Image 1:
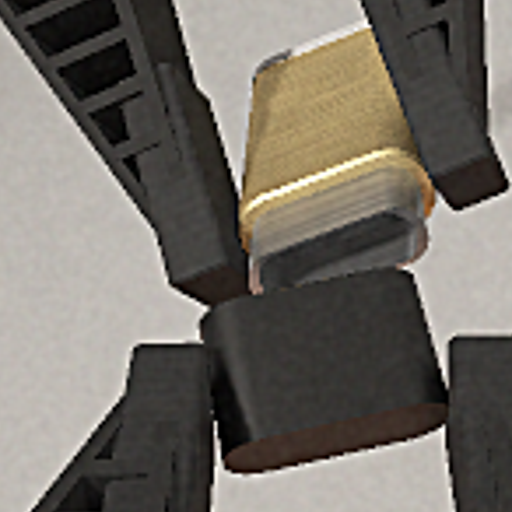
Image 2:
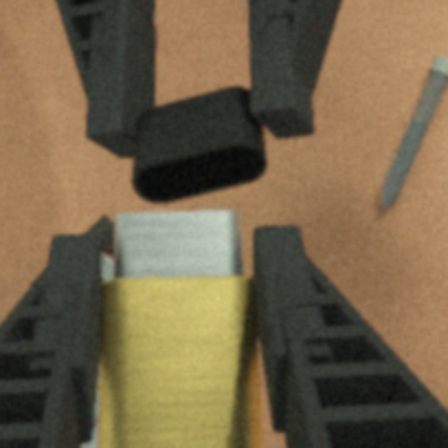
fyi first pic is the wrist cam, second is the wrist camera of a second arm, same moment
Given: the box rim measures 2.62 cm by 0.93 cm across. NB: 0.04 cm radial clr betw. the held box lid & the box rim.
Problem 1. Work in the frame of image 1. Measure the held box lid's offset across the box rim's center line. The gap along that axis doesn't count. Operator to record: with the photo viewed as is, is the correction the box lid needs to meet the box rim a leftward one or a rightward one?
Rightward
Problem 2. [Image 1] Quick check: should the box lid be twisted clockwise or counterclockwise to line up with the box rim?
counterclockwise
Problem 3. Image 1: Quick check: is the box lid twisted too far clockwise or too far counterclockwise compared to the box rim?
clockwise
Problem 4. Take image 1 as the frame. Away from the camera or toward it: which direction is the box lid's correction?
Toward the camera.
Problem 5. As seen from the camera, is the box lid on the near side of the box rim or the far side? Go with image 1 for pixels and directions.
far
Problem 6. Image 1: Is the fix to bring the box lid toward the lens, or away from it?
Toward the lens, 1.5 mm.
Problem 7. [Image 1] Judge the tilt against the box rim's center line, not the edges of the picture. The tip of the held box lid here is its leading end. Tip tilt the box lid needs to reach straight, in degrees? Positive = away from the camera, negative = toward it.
+33°
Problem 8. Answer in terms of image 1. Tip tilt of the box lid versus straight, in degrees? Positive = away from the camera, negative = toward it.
-33°
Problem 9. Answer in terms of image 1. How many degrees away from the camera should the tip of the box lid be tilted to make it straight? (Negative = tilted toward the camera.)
33°
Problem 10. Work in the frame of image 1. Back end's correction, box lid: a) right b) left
b
